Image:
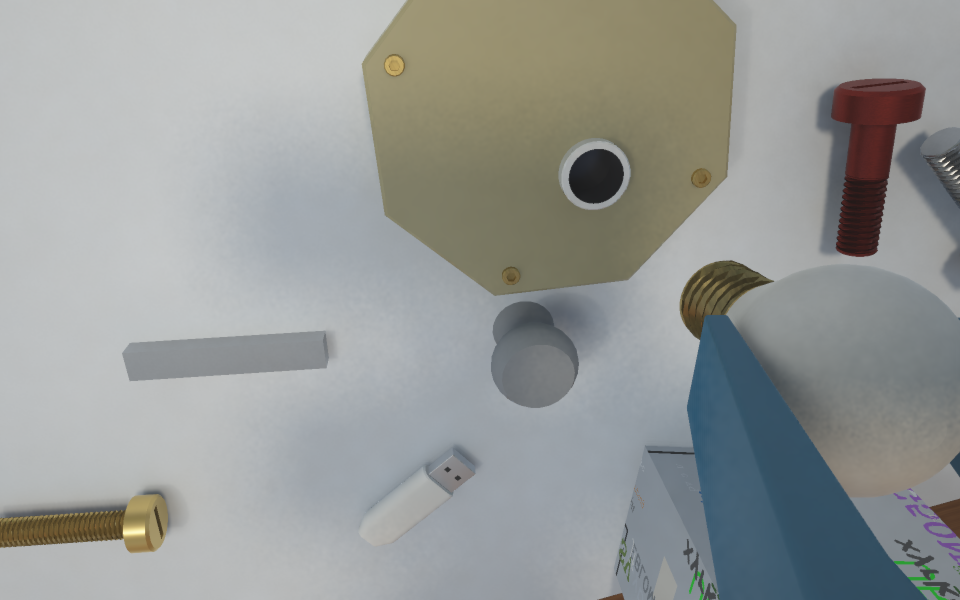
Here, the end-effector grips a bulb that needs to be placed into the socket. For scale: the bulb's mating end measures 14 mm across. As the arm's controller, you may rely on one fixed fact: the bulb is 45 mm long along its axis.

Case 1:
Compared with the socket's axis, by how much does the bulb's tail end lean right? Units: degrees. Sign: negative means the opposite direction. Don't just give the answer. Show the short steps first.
Leading end at (716, 299)
30 mm back along its center line: (836, 375)
If it were straight, that would be at (810, 399)
The difference has a component of 22.6 px right
At about 7.67 px/mm, that's 22.6 / 7.67 = 2.9 mm
Its tail end leans asin(2.9 / 30) = 6° that way, so its leading end points left
Answer: 6
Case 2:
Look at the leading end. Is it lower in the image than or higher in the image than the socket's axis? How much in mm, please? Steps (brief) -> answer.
Leading end at (716, 299), socket at (596, 176)
Gap along the axis ≈ 79.2 mm
Pushed straight in, it lands at (600, 174)
Its miss has a component of 1.9 px up in the image
Scale that way ≈ 3.71 px/mm
Offset = 1.9 / 3.71 = 0.5 mm
Answer: Higher, 0.5 mm
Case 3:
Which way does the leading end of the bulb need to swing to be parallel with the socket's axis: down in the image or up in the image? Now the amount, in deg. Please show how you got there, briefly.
Leading end at (716, 299)
30 mm back along its center line: (836, 375)
If it were straight, that would be at (810, 399)
The difference has a component of 22.2 px up in the image
At about 7.04 px/mm, that's 22.2 / 7.04 = 3.2 mm
Its tail end leans asin(3.2 / 30) = 6° that way, so its leading end points down in the image
Answer: Up, 6 degrees
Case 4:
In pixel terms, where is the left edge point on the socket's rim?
(568, 177)
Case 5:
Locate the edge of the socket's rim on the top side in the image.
(598, 148)
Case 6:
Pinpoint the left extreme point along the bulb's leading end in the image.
(678, 302)
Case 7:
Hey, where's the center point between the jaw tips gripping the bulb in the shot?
(820, 360)
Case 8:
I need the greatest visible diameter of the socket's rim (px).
57 px
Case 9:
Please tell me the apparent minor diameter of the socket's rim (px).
52 px
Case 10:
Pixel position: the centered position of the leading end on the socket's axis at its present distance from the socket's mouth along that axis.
(710, 302)
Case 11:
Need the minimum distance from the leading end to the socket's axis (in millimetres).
1.1 mm
